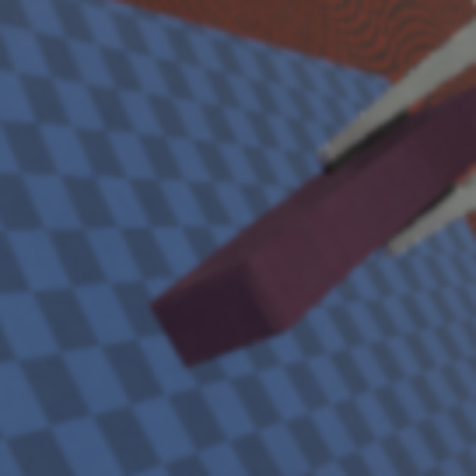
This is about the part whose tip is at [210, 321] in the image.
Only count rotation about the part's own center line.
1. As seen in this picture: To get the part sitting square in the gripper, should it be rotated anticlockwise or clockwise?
anticlockwise

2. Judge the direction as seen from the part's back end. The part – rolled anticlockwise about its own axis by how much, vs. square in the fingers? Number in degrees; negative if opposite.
9

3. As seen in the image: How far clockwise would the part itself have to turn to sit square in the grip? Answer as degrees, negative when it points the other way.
-9
